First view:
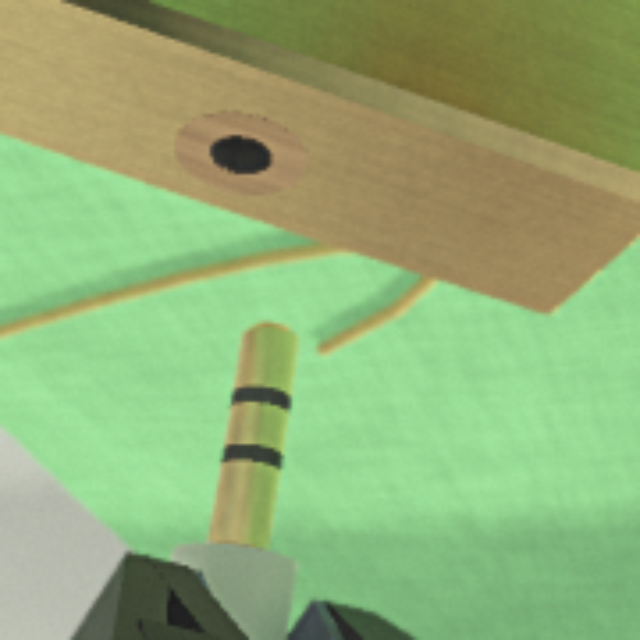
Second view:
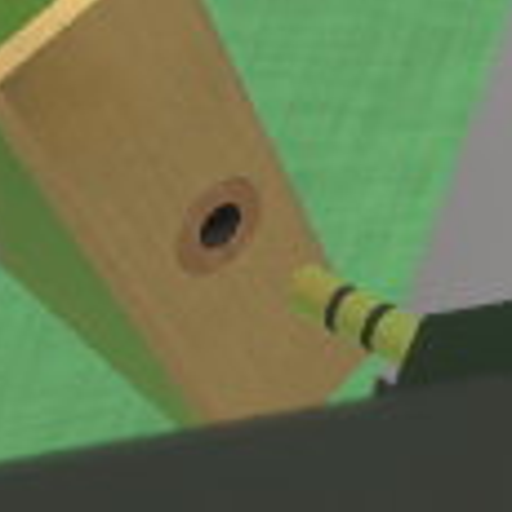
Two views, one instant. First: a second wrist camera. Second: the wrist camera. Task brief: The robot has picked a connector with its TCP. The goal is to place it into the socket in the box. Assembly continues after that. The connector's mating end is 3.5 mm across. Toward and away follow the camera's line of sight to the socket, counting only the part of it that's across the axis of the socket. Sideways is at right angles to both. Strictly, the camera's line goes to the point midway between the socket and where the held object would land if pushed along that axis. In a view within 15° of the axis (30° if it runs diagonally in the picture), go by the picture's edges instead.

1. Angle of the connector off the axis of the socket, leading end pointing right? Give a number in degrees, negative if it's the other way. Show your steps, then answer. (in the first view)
Leading end at (271, 330)
10 mm back along its center line: (247, 491)
If it were straight, that would be at (241, 483)
The difference has a component of 7.7 px right
At about 17.6 px/mm, that's 7.7 / 17.6 = 0.4 mm
Its rear end leans asin(0.4 / 10) = 2° that way, so its leading end points left
=> -2

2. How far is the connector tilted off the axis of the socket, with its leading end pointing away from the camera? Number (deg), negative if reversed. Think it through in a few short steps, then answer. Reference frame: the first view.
If it were straight, the connector would be seen about 61° from end-on
It's seen about 68° from end-on
Its rear end leans 68 - 61 = 7° away from the camera, so its leading end points towards the camera
=> -7

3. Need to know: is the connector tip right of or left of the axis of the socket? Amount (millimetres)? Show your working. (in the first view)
Leading end at (271, 330), socket at (241, 155)
Gap along the axis ≈ 12.2 mm
Pushed straight in, it lands at (299, 165)
Its miss has a component of 58.9 px right
Scale that way ≈ 15.33 px/mm
Offset = 58.9 / 15.33 = 3.8 mm
=> 3.8 mm right
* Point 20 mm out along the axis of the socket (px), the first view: (182, 435)
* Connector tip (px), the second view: (299, 285)
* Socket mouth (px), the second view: (219, 226)
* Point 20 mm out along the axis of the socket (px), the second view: (395, 358)
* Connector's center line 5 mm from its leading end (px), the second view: (349, 311)
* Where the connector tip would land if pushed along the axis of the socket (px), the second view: (196, 207)
